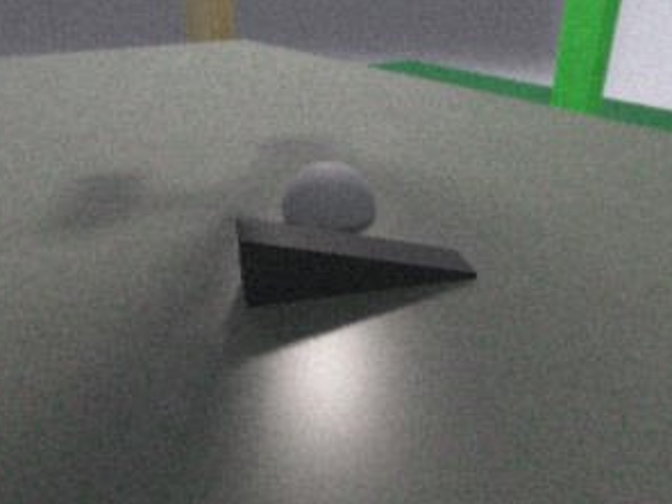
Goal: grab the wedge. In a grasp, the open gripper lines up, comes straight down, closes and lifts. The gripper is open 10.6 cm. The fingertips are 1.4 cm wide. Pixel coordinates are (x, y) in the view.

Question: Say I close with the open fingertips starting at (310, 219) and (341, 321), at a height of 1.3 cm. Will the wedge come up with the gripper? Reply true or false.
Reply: true
